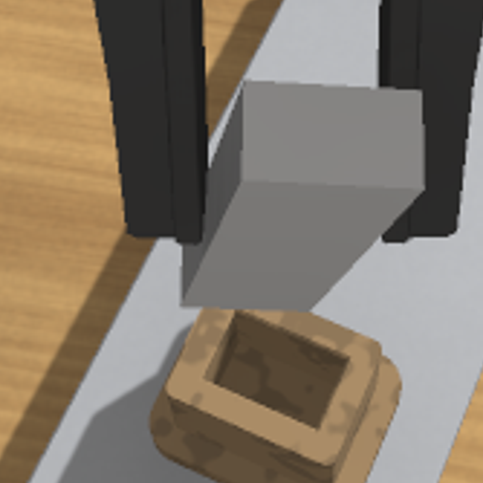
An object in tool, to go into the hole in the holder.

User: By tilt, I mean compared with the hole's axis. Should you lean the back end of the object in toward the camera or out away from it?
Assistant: away

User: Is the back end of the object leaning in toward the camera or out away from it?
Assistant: toward

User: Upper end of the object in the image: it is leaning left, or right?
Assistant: right

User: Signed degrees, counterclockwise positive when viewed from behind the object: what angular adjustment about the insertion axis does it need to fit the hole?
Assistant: -24

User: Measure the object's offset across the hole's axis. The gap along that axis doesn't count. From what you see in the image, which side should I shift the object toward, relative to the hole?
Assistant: The right

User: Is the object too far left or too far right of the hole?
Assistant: left
